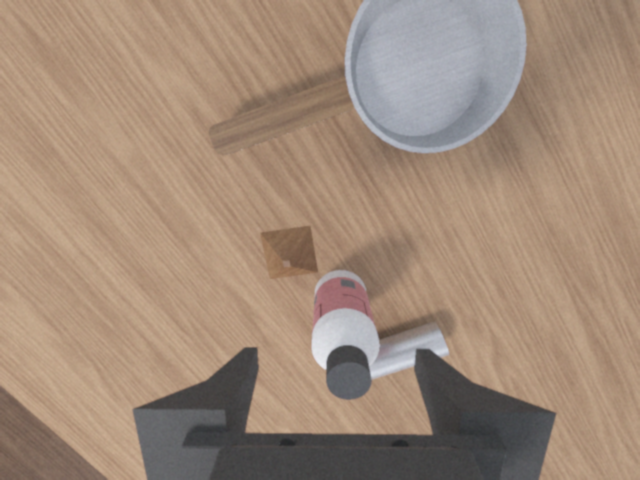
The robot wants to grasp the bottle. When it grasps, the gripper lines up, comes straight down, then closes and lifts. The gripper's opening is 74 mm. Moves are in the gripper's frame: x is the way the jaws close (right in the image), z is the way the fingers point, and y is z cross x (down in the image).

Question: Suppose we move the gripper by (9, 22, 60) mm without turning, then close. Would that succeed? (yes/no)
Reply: no
